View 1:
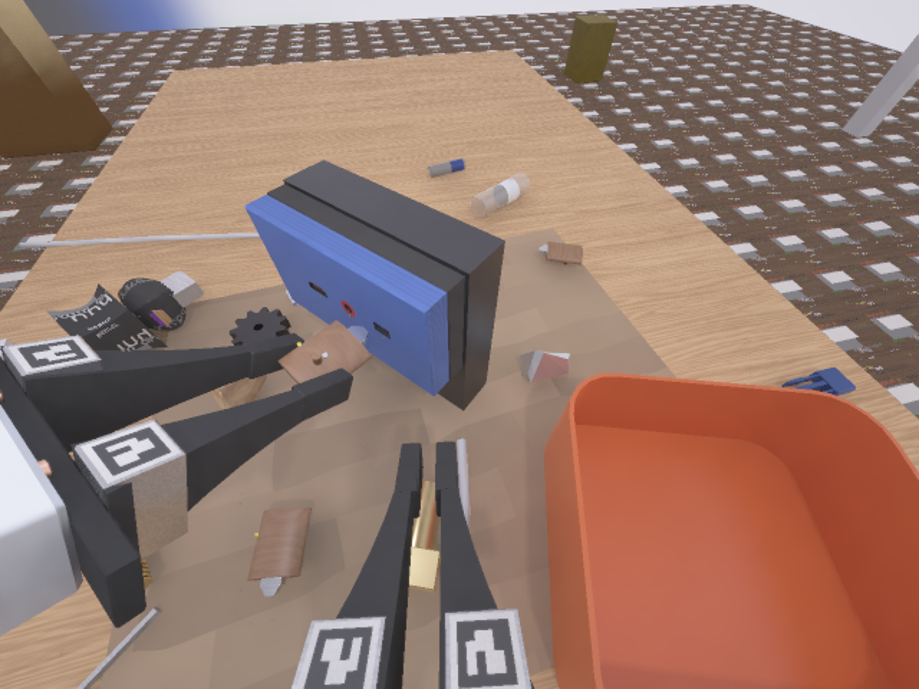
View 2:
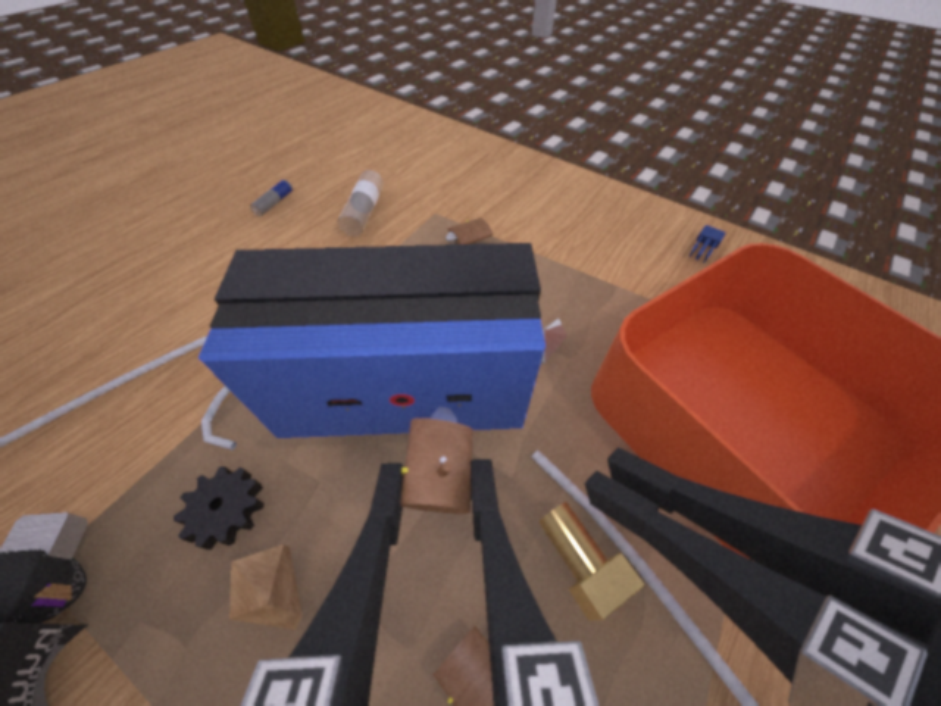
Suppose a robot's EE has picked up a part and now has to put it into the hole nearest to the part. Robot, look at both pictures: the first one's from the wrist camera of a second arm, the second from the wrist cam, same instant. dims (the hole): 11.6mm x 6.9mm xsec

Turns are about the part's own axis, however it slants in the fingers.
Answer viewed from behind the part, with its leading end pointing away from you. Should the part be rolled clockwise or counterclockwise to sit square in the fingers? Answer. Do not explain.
Counterclockwise
